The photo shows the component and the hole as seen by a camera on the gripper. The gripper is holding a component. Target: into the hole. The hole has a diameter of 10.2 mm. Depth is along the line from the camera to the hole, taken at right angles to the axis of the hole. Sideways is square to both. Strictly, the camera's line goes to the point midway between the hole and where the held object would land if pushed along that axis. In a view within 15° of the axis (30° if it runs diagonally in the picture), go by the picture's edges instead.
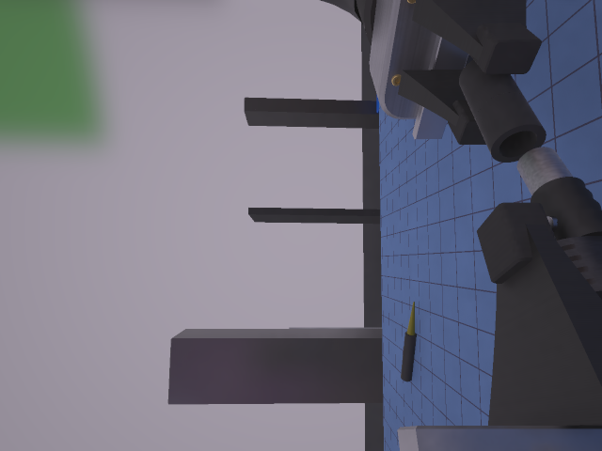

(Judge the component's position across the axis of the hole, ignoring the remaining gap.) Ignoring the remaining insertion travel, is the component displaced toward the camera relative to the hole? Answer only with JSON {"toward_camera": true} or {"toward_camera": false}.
{"toward_camera": false}
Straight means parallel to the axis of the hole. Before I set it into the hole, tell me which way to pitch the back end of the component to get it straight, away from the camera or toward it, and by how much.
Away from the camera by 6°
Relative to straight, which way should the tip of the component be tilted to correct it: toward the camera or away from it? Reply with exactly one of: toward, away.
toward
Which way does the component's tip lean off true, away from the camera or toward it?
Away
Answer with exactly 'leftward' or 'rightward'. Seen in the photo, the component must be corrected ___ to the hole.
leftward
